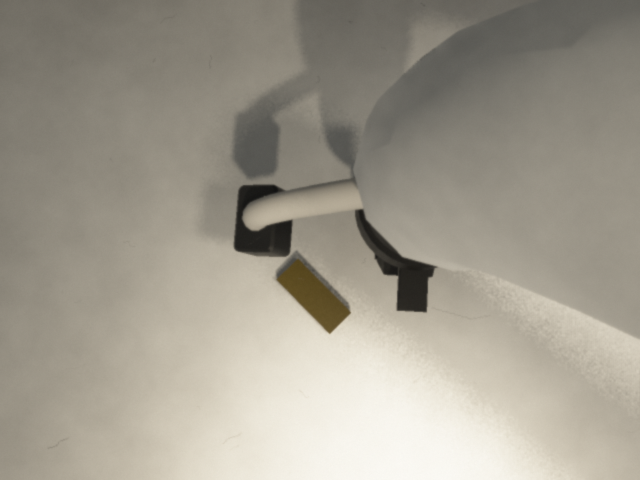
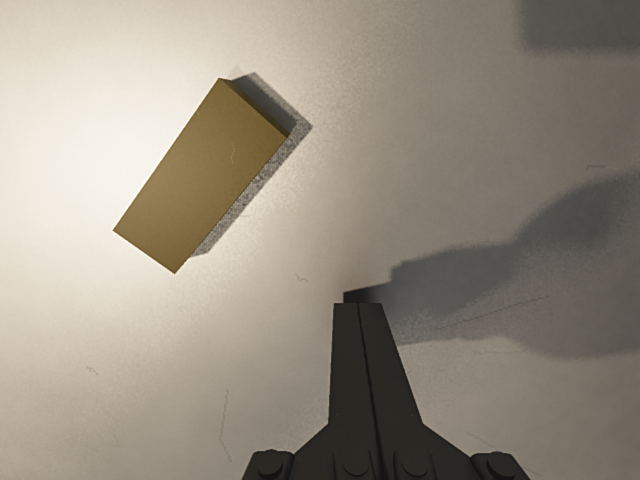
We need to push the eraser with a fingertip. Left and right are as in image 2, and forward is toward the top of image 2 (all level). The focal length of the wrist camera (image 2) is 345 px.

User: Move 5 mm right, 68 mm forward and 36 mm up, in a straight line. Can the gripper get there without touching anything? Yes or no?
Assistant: Yes

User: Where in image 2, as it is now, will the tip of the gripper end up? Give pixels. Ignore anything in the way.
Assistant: (421, 133)

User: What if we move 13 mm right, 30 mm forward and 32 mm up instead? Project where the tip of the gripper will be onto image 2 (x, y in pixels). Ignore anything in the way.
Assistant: (431, 312)

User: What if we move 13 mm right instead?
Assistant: (394, 333)
